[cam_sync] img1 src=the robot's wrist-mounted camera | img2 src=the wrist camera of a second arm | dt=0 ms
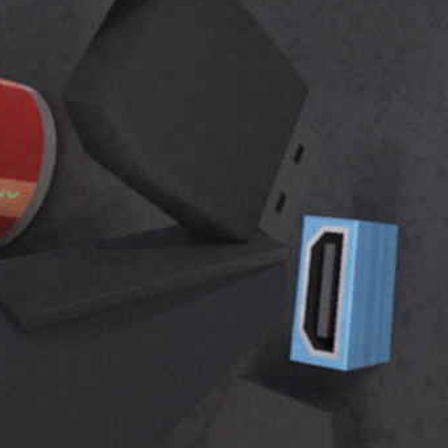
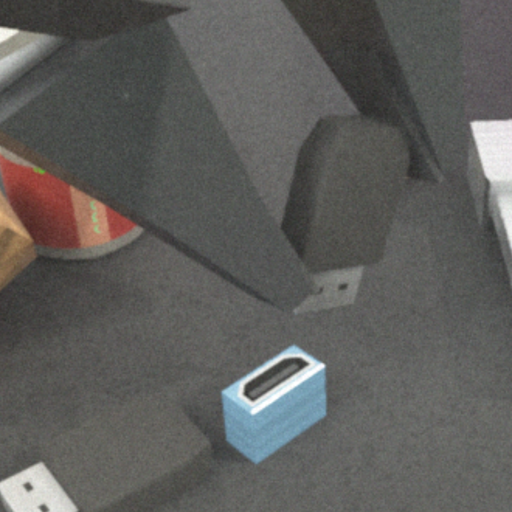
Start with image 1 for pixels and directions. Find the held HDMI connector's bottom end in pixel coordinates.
[290, 191]

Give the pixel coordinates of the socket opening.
[323, 289]

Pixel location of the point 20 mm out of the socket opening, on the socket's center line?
[231, 292]

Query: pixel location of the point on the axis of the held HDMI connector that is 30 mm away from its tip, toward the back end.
[151, 56]

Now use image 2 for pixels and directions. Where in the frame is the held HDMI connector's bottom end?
[317, 304]

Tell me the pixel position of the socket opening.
[273, 376]

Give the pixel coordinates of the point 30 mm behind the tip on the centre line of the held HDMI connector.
[357, 147]

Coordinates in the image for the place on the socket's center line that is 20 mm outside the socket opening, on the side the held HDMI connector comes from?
[267, 289]

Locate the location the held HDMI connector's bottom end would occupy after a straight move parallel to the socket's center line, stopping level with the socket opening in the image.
[318, 346]

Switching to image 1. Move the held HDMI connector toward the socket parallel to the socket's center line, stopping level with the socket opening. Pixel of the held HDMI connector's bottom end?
[330, 198]

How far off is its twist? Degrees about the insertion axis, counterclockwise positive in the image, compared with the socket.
-4

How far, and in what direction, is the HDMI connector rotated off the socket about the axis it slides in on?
4 degrees clockwise

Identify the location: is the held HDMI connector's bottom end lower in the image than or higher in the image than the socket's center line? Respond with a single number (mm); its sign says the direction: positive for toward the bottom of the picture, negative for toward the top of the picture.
-11.4

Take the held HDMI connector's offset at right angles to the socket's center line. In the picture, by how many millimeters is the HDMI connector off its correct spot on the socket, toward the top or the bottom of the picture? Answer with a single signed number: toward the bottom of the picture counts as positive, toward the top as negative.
-11.4 mm

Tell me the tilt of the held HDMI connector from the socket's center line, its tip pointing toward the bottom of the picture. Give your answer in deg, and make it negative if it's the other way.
+20

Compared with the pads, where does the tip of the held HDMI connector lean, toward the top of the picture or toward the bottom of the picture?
down

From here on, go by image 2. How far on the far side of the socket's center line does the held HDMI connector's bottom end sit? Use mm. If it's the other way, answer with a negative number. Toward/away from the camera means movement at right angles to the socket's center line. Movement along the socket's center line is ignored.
+7.7

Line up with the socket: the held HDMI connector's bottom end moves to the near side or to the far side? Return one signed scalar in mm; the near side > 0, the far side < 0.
+7.7
